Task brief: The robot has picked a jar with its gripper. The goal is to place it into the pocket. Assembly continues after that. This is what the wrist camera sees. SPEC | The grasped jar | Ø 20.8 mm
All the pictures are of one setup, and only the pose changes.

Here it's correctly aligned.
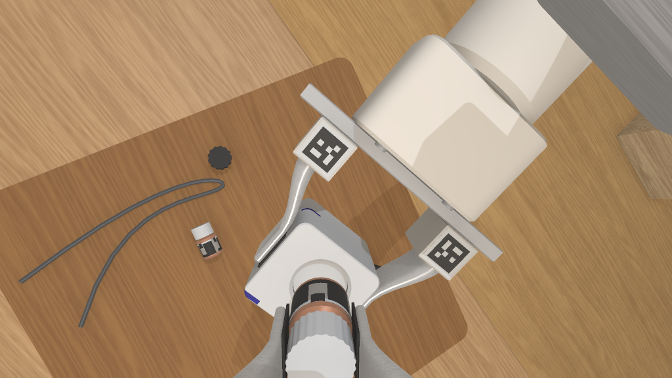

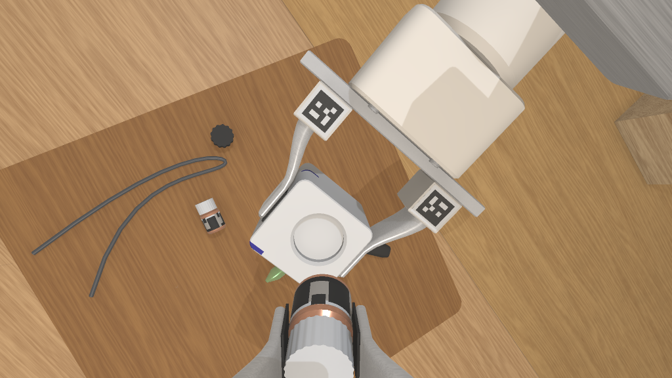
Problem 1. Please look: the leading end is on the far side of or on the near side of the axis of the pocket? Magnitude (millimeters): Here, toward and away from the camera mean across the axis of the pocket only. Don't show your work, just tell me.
Far side, 10.2 mm
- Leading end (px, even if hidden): [322, 294]
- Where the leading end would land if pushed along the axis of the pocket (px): [322, 261]

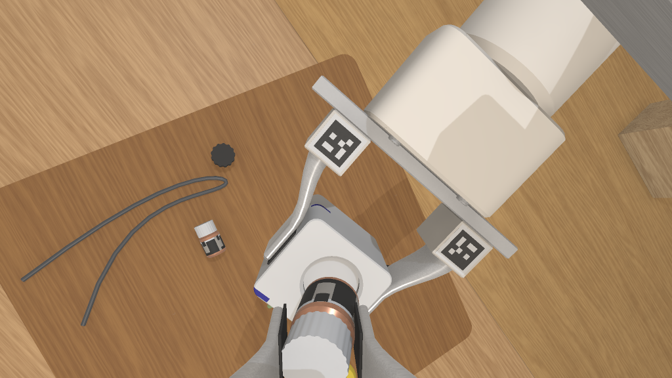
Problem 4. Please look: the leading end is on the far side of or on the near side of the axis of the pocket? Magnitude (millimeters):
Far side, 2.1 mm
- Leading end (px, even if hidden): [331, 299]
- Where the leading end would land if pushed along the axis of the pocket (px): [331, 290]

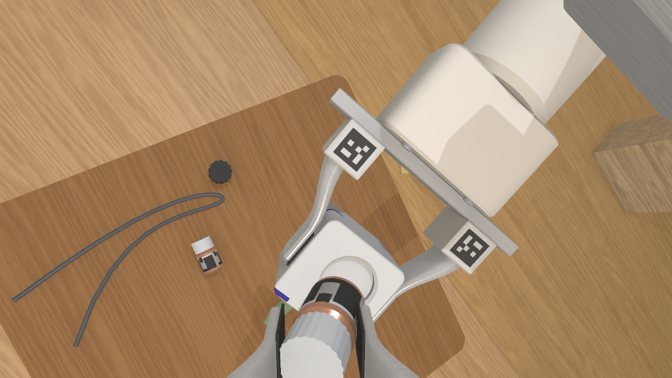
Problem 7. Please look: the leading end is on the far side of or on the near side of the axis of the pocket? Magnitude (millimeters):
Near side, 2.2 mm
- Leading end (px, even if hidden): [338, 299]
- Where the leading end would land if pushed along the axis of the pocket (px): [334, 283]

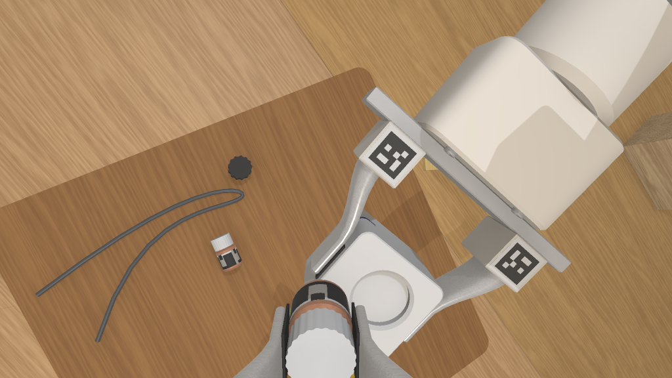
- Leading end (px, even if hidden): [320, 304]
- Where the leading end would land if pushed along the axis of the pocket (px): [320, 302]

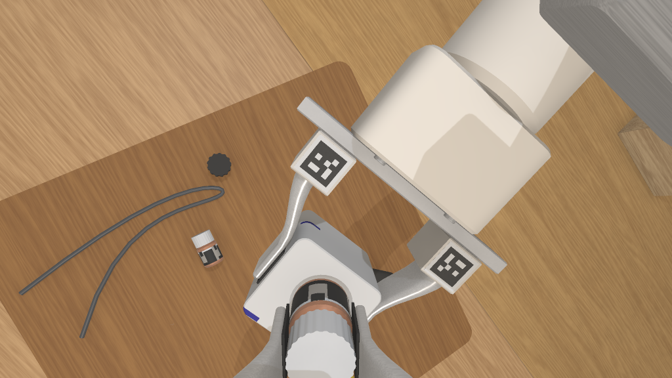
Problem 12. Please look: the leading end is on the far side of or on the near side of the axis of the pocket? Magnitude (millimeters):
Near side, 3.8 mm
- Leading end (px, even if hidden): [320, 302]
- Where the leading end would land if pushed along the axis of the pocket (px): [320, 295]
